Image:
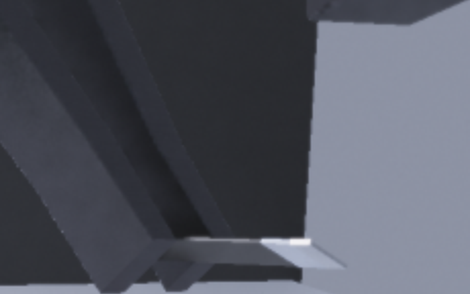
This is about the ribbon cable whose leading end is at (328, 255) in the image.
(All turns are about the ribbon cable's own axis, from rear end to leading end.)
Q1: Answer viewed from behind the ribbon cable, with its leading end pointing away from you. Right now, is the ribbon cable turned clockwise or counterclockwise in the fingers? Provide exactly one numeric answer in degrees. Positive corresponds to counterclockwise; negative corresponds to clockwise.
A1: 19
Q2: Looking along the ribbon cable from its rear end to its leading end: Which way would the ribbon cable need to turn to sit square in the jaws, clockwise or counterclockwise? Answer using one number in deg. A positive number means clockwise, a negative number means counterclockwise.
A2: 19
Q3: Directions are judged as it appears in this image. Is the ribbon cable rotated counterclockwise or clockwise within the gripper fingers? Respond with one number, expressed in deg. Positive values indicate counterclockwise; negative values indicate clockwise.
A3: -19
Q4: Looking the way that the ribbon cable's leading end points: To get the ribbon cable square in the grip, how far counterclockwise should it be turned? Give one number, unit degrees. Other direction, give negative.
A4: -19
